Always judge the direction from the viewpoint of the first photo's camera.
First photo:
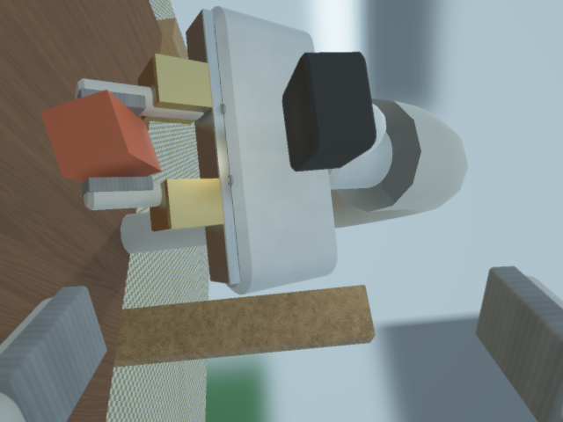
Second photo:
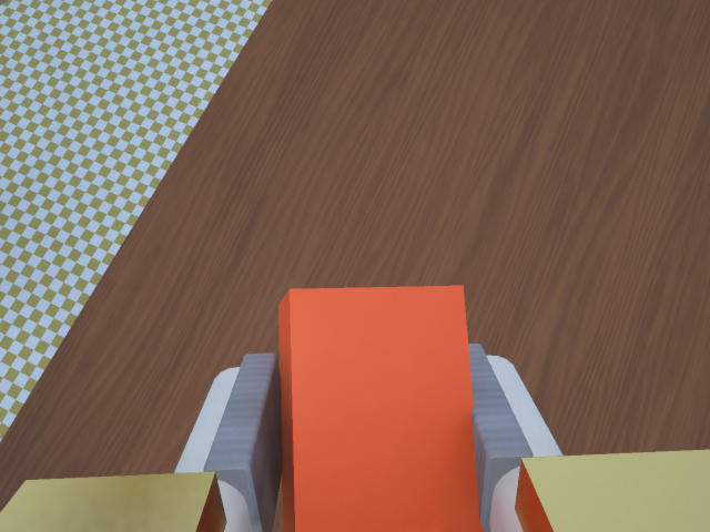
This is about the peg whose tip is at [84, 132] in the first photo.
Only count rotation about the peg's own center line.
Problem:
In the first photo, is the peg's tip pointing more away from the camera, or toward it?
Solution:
toward
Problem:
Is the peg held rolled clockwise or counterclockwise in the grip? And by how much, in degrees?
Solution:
14° counterclockwise
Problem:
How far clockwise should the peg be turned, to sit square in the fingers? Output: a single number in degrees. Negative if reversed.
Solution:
14
